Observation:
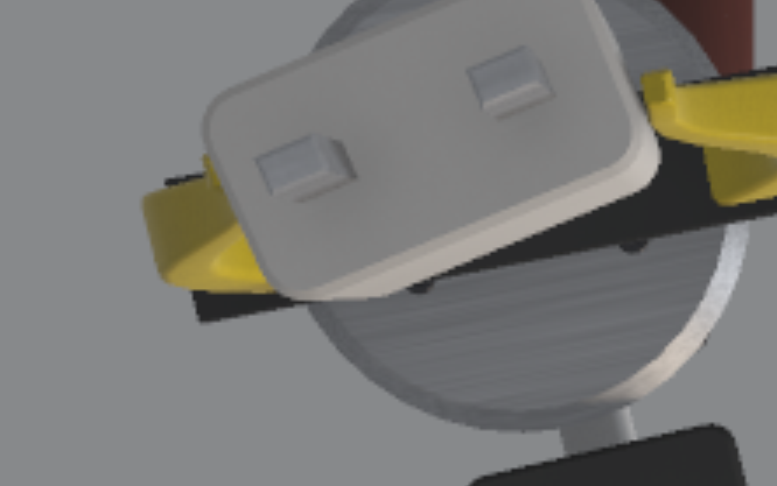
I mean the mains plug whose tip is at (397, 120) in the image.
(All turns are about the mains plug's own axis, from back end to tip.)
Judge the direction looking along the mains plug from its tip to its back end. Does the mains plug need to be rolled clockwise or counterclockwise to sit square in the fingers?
Clockwise
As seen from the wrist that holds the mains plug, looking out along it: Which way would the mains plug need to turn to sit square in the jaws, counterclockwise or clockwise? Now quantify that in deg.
11 deg counterclockwise
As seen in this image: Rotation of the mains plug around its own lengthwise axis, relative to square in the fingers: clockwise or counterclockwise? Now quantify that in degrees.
11 deg counterclockwise
